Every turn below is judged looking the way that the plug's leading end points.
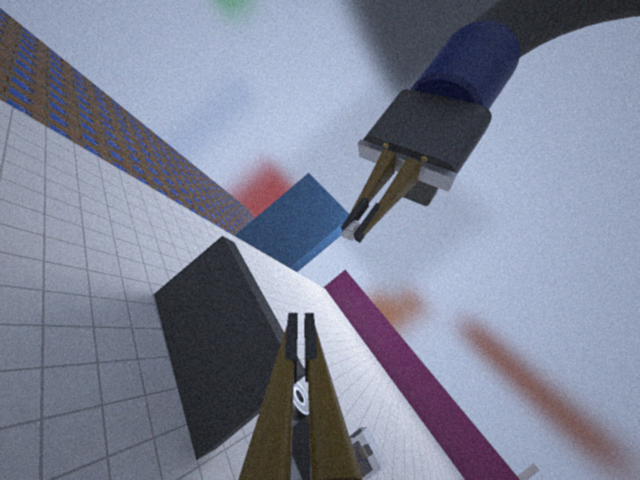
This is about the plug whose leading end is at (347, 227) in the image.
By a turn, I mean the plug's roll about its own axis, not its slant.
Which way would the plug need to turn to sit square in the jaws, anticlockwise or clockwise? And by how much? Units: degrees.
clockwise, 17 degrees
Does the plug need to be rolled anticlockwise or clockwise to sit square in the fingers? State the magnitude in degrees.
clockwise, 17 degrees
